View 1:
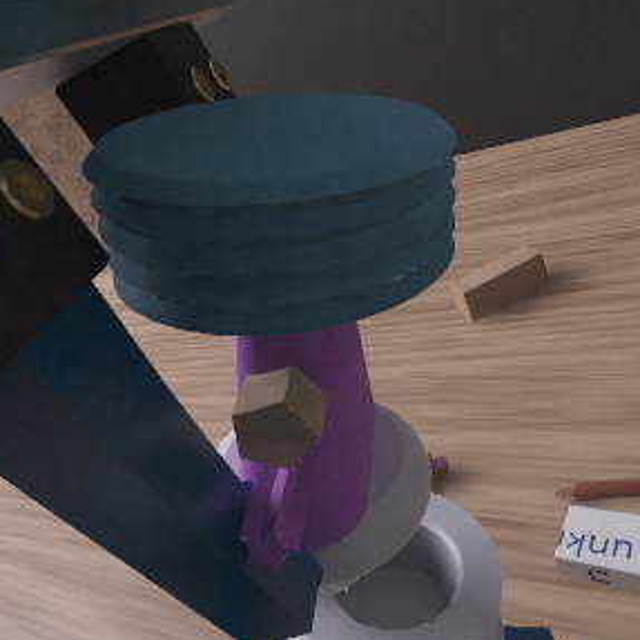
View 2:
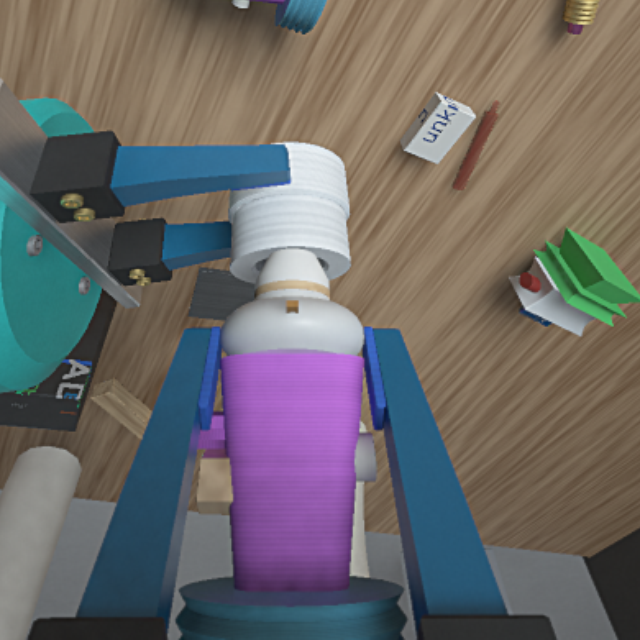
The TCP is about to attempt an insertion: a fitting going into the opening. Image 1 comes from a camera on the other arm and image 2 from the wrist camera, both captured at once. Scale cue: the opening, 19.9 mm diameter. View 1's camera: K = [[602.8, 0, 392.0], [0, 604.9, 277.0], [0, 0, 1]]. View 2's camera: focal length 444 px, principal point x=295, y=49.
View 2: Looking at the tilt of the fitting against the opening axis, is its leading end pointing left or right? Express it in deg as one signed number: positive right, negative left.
+2
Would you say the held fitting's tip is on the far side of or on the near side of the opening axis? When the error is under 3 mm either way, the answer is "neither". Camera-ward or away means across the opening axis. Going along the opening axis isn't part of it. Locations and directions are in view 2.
Near side
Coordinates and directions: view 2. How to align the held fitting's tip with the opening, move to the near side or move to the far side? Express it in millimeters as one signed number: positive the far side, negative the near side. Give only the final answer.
+10.8
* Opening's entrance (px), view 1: x=395, y=566
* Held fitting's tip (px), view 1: x=327, y=558
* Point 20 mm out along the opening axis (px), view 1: x=395, y=470
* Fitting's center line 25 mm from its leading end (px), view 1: x=312, y=438
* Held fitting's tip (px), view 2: x=292, y=258
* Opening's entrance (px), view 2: x=290, y=268
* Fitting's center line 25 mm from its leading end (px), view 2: x=292, y=376
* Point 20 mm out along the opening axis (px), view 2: x=292, y=354
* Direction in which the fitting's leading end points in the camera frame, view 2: [0.00, -0.70, 0.71]
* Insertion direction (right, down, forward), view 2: [-0.03, -0.73, 0.69]
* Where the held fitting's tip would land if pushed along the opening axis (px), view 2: x=292, y=254
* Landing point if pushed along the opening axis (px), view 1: x=327, y=562
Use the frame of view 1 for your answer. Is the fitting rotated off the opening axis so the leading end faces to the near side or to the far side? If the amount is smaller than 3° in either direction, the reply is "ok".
ok
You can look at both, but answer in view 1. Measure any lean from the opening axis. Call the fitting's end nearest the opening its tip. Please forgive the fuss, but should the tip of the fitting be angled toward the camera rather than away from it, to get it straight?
Yes
